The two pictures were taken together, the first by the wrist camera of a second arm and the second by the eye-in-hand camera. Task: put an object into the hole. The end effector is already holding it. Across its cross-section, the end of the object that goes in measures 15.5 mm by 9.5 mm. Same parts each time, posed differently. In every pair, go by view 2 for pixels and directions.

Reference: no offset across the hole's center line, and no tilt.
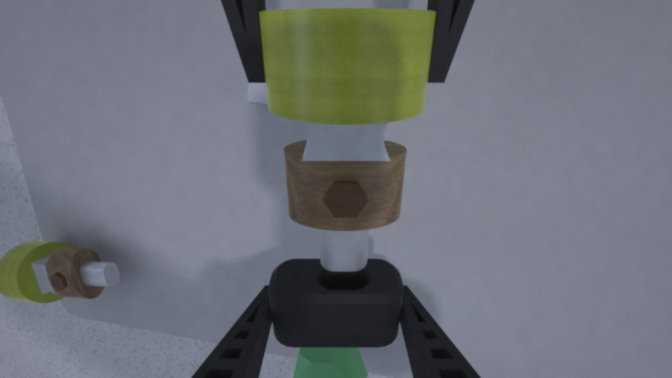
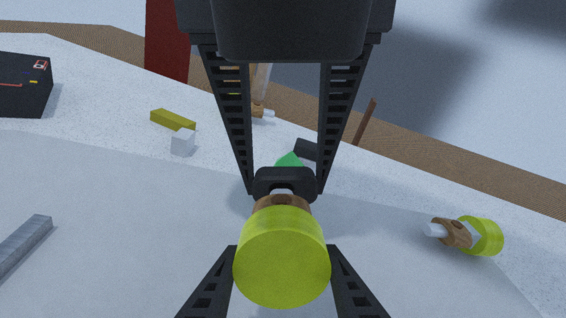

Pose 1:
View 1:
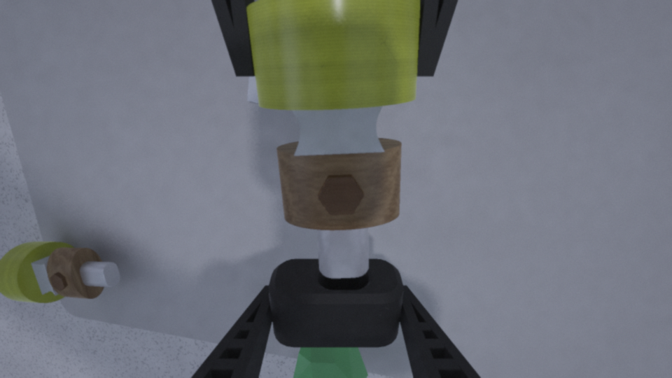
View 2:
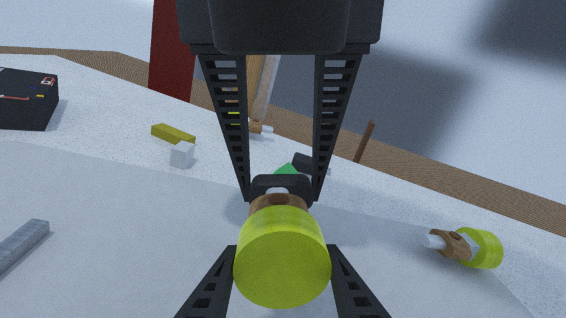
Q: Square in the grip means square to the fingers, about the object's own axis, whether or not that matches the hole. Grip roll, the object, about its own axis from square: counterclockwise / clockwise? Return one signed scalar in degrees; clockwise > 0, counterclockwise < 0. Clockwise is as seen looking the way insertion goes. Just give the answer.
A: 0

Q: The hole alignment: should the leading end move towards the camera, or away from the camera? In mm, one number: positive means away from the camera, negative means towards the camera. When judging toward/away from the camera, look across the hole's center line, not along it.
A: 5.1
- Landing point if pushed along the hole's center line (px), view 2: (277, 190)

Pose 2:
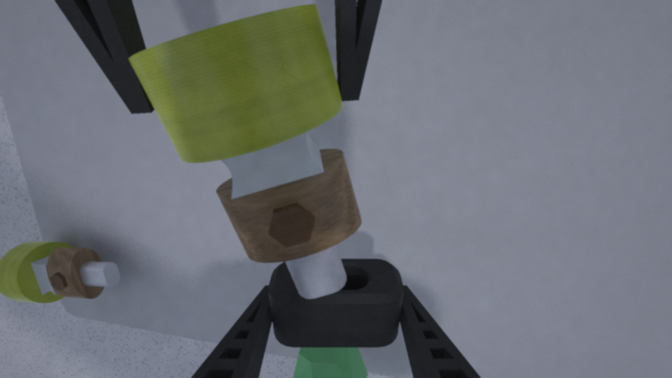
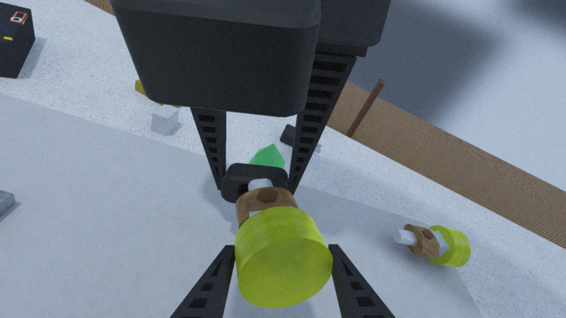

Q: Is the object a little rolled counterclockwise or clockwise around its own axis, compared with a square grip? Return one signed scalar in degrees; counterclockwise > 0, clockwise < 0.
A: 0

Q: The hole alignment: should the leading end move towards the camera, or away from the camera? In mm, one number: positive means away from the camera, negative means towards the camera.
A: 9.8
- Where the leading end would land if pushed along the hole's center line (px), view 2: (260, 182)

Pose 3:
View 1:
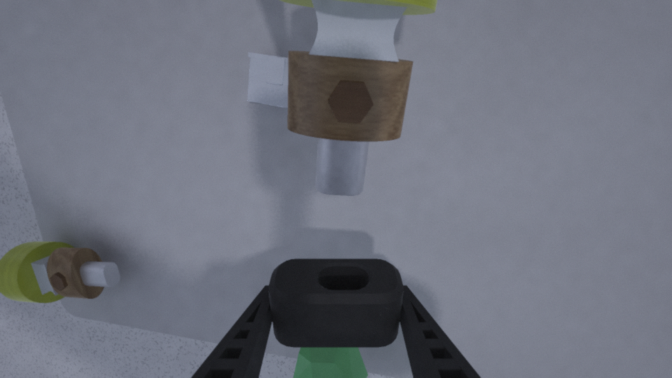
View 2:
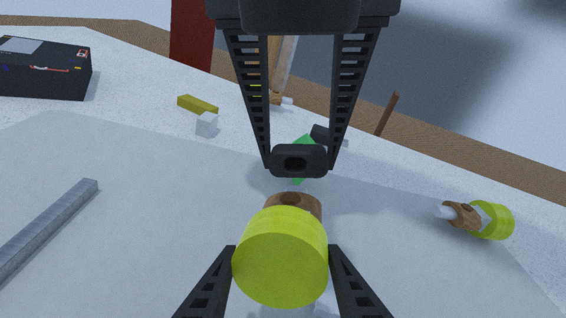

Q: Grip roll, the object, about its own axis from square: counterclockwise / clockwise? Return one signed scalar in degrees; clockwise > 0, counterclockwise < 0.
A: -2

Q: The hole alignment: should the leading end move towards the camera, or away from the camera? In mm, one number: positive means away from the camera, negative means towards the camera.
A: -8.3
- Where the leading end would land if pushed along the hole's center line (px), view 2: (296, 175)
